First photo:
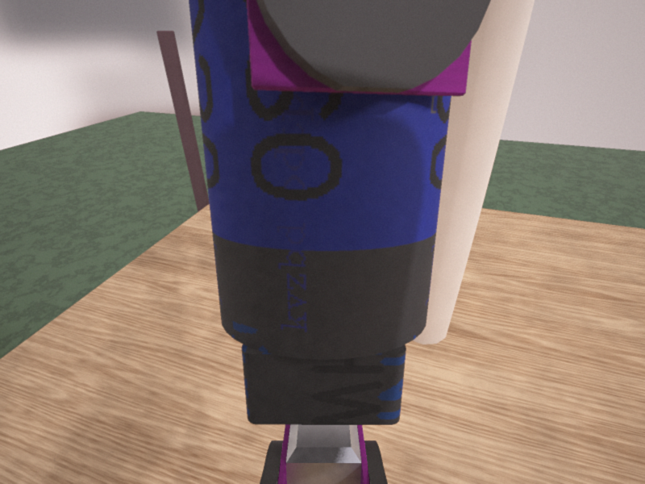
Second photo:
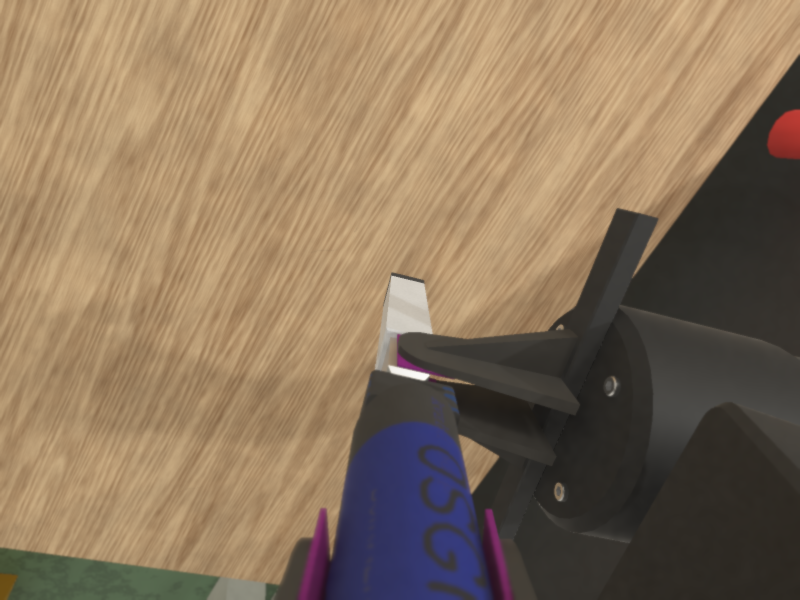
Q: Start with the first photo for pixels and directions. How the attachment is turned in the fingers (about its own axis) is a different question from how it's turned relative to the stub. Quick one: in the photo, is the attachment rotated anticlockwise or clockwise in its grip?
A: It's rotated clockwise in its grip.
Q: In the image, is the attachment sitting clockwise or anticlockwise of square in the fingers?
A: clockwise
